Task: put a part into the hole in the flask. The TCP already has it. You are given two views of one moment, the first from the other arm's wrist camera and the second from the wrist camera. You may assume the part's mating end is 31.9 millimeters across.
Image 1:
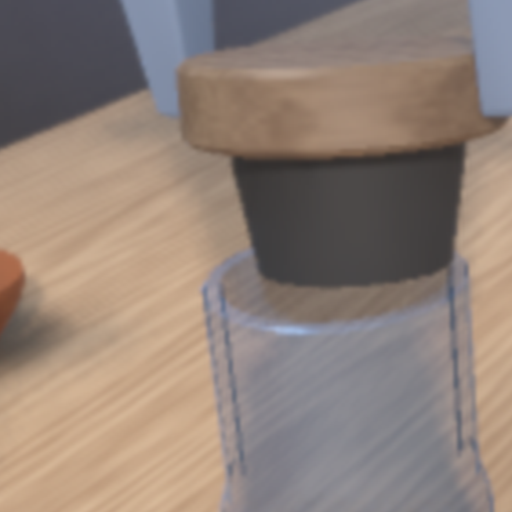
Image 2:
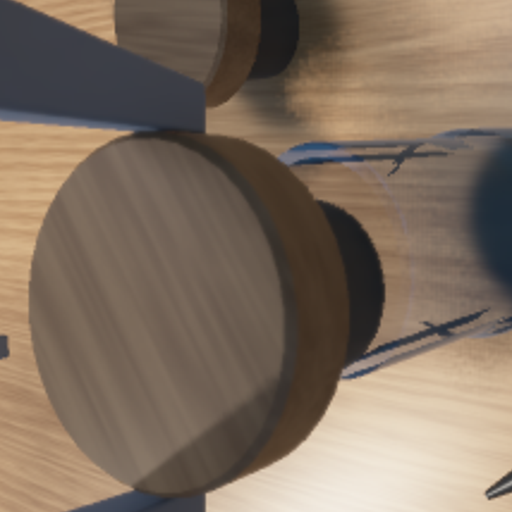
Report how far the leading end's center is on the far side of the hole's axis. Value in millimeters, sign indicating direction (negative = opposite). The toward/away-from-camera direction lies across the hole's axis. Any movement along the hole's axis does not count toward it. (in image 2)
0.7

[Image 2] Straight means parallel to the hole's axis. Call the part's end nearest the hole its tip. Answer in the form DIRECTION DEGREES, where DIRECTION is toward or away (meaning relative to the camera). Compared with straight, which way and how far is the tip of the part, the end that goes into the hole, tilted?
away 9

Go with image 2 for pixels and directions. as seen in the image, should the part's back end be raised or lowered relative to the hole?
it should be lowered.

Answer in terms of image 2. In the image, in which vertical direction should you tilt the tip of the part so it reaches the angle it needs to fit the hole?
Up

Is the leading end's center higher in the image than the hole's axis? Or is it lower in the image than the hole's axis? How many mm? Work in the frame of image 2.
lower, 3.4 mm

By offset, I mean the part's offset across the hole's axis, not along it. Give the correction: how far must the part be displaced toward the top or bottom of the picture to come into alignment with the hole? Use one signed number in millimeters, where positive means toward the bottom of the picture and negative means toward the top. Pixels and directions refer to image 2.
-3.4 mm
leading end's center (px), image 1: [356, 264]
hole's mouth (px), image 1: [335, 275]
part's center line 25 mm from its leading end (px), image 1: [344, 83]
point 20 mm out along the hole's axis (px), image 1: [323, 138]
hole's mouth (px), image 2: [320, 262]
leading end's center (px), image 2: [311, 287]
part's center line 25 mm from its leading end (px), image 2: [175, 310]
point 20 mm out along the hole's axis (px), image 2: [206, 284]
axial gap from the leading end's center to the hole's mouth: 2.2 mm
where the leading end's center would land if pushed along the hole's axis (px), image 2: [322, 284]
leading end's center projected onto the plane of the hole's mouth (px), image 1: [357, 278]

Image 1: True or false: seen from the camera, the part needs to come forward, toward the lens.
False

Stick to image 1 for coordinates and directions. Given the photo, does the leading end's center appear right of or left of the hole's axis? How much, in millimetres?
right, 3.0 mm
